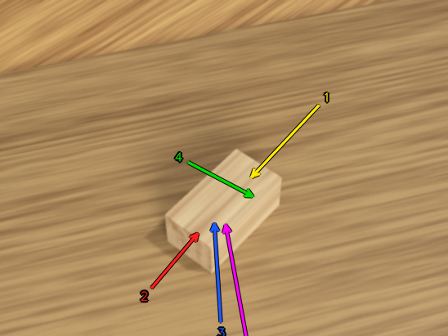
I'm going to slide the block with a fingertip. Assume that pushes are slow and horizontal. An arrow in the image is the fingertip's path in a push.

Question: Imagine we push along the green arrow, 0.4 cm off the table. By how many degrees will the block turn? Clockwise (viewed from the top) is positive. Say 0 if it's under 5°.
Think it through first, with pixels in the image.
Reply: The push goes from [188, 162] to [252, 196].
In the image, it goes mostly right.
The center of mass is at [224, 209]. Projected to the push's height, it's at [224, 217].
The push's line passes above the center of mass.
Pushing right, above the center of mass, turns it clockwise.
Answer: 45
